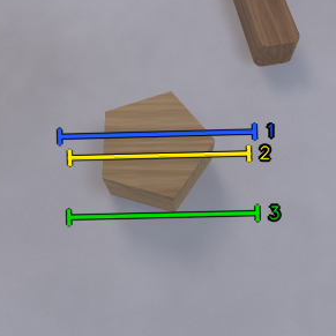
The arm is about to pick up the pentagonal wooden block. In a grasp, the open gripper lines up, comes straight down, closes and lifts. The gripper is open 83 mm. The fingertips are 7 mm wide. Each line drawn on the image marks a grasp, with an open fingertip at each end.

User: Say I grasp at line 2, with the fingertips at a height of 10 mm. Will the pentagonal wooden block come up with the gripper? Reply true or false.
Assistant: true
